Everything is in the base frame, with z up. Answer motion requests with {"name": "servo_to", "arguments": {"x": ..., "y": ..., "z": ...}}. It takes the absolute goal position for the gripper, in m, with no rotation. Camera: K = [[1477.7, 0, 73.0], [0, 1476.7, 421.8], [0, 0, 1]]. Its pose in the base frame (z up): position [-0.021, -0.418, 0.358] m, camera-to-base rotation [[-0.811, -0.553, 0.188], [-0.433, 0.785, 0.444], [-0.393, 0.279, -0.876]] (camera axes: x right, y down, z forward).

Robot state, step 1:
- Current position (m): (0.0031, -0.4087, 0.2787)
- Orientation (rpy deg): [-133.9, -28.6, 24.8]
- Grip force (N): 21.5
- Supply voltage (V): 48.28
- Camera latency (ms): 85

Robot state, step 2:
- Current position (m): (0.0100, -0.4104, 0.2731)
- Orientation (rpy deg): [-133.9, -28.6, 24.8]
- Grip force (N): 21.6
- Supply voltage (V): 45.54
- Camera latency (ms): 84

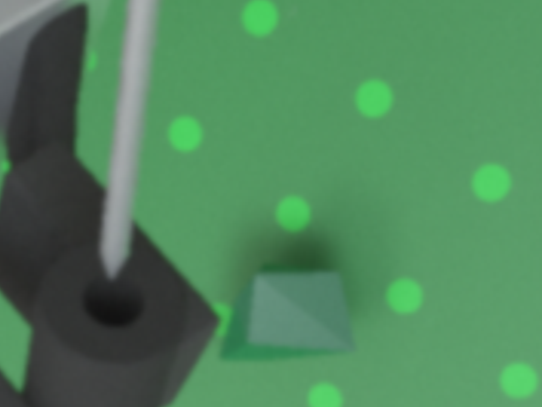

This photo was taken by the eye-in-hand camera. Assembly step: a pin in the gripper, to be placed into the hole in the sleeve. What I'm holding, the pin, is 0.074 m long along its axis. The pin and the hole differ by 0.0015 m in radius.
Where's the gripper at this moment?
(0.0100, -0.4104, 0.2731)

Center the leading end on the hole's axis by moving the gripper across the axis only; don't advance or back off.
{"name": "servo_to", "arguments": {"x": 0.0086, "y": -0.4094, "z": 0.2744}}
